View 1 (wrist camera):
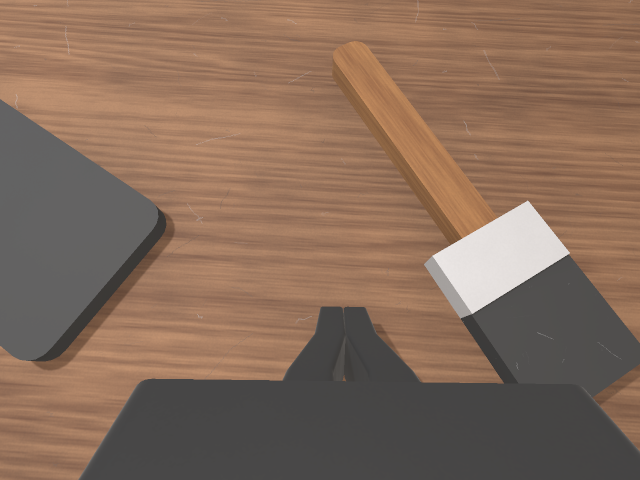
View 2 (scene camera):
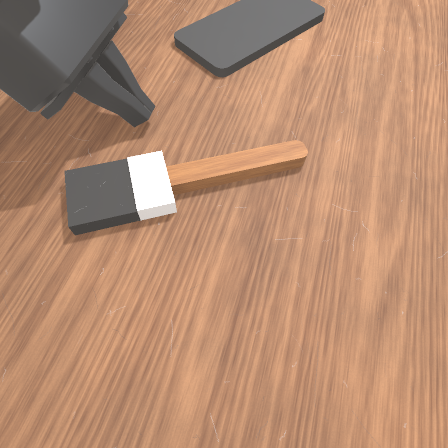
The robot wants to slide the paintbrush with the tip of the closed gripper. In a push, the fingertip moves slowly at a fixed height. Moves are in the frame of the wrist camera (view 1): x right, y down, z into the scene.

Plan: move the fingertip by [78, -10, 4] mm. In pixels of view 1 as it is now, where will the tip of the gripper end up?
[539, 300]

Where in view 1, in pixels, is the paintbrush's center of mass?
[475, 234]

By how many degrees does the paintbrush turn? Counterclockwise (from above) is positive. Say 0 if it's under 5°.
22

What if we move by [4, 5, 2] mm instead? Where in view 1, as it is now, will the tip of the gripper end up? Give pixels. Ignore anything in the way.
[353, 340]
